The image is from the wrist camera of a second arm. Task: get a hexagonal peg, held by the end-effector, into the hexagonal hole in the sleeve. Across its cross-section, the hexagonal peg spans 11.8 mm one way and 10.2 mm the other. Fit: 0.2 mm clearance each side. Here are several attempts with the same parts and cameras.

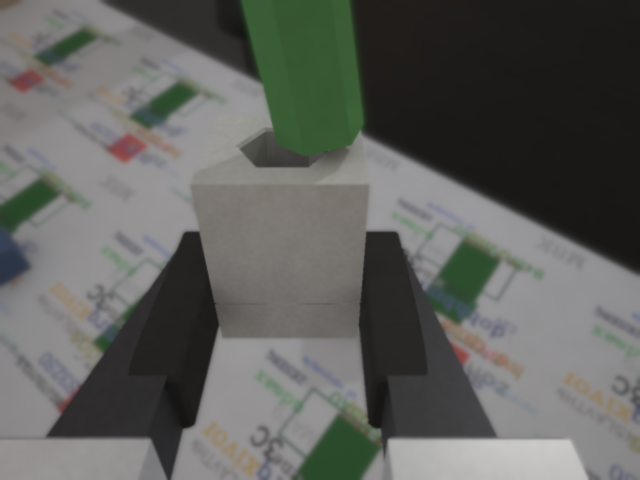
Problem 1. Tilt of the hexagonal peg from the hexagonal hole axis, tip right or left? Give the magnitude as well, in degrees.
9.7° right
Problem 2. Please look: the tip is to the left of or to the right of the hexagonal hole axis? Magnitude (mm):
4.8 mm right
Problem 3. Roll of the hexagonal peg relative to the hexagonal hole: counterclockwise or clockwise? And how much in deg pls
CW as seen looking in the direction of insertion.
10.5° counterclockwise
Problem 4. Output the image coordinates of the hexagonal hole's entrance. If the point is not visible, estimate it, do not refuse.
(284, 145)
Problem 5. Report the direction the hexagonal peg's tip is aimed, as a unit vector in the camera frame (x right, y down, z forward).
[0.17, 0.78, 0.61]

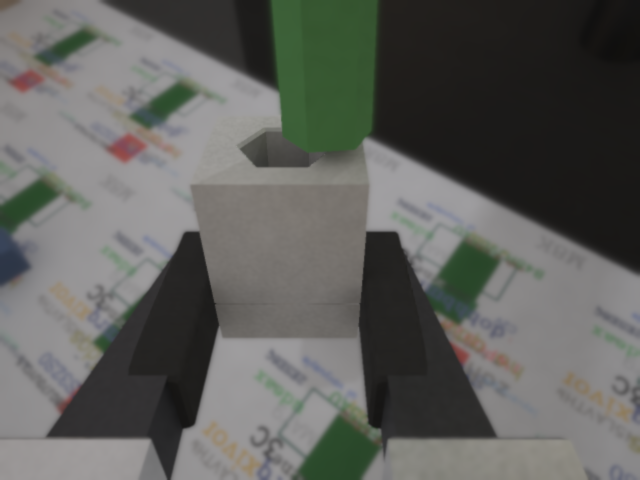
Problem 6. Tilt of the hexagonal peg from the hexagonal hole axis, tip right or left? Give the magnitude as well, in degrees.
1.5° right
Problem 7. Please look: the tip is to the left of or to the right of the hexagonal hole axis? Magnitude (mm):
5.7 mm right
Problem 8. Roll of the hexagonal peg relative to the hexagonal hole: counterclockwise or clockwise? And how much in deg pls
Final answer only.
5.1° counterclockwise
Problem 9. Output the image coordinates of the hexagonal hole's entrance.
(284, 145)
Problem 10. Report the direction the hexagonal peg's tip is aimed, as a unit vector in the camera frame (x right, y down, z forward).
[0.03, 0.79, 0.61]

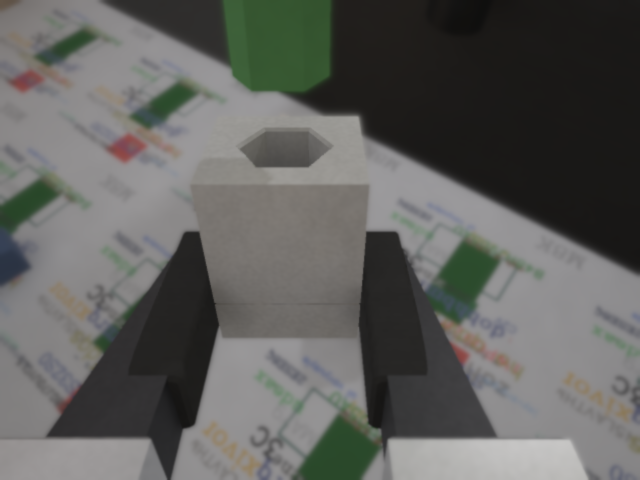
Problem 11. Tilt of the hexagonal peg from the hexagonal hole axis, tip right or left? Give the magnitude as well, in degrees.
0.0°
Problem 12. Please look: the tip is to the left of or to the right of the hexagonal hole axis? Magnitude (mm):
0.0 mm
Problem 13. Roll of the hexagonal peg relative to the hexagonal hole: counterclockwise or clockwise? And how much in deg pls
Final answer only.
0.0°
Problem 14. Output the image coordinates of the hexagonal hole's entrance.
(284, 145)
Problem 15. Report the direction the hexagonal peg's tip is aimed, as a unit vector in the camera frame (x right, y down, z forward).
[0.00, 0.78, 0.63]
